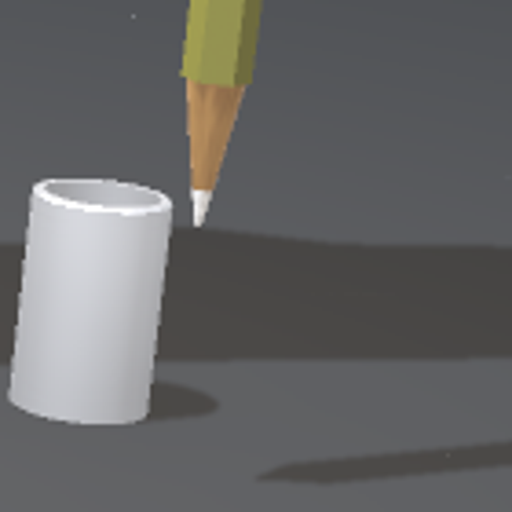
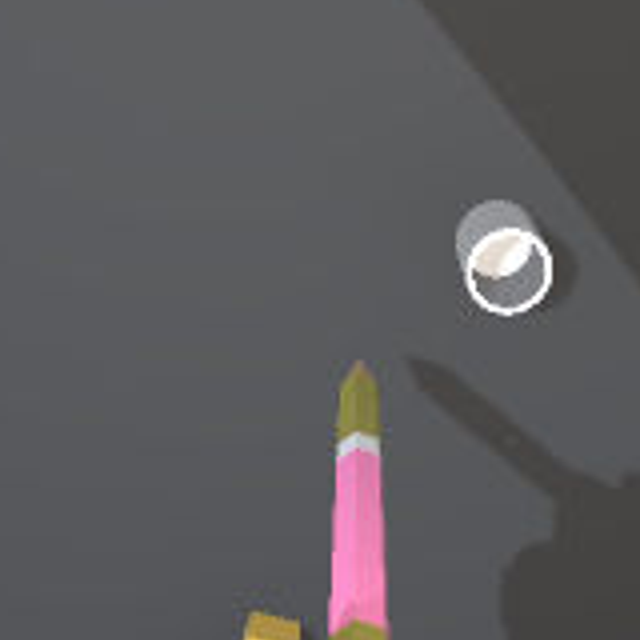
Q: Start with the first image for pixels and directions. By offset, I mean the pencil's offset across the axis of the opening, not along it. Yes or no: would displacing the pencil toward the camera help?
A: No

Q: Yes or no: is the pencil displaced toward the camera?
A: Yes

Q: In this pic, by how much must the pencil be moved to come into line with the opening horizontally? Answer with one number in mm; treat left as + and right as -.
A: +12 mm
